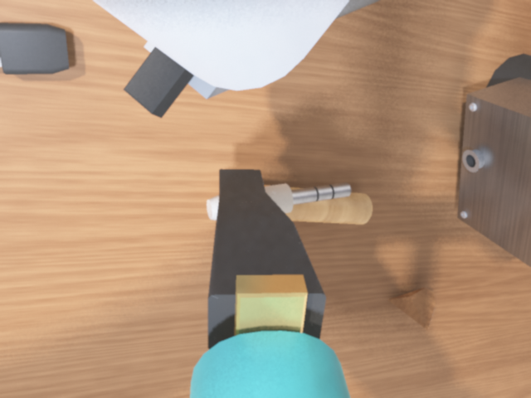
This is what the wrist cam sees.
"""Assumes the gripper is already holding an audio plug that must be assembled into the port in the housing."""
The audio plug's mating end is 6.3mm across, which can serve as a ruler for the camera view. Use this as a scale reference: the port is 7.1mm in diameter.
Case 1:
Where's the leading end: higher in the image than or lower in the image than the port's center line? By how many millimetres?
Higher, 6.9 mm

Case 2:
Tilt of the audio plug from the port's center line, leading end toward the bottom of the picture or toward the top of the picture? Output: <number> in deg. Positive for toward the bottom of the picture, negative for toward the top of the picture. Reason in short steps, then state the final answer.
Leading end at (348, 189)
50 mm back along its center line: (242, 204)
If it were straight, that would be at (244, 225)
The difference has a component of 20.0 px toward the top of the picture
At about 2.42 px/mm, that's 20.0 / 2.42 = 8.3 mm
Its tail end leans asin(8.3 / 50) = 10° that way, so its leading end points toward the bottom of the picture
=> 10

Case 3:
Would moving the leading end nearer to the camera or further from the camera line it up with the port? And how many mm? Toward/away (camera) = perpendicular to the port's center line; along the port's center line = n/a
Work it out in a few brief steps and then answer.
Leading end at (348, 189), port at (470, 161)
Gap along the axis ≈ 80.2 mm
Pushed straight in, it lands at (493, 138)
Its miss has a component of 28.9 px nearer to the camera
Scale that way ≈ 1.37 px/mm
Offset = 28.9 / 1.37 = 21.1 mm
=> Further, 21.1 mm

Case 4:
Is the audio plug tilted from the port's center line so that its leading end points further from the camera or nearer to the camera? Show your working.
If it were straight, the audio plug would be seen about 66° from end-on
It's seen about 60° from end-on
Its tail end leans 66 - 60 = 6° nearer to the camera, so its leading end points further from the camera
=> Further

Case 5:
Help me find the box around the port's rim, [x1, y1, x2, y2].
[466, 154, 475, 167]

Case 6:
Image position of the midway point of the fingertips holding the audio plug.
(238, 201)

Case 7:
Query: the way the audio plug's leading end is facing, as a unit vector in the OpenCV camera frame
[0.93, -0.13, 0.35]

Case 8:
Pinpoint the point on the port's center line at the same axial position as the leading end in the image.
(336, 209)

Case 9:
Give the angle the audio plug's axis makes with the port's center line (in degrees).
12 deg
